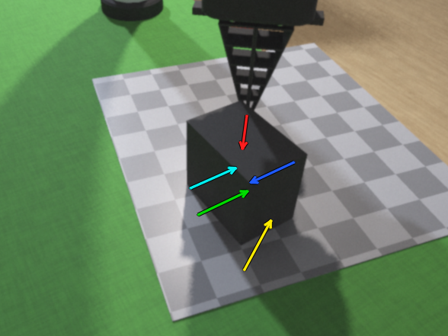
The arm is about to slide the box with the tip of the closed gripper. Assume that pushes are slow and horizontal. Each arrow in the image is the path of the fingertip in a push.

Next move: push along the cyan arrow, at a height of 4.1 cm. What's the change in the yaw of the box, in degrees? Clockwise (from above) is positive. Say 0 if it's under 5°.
0
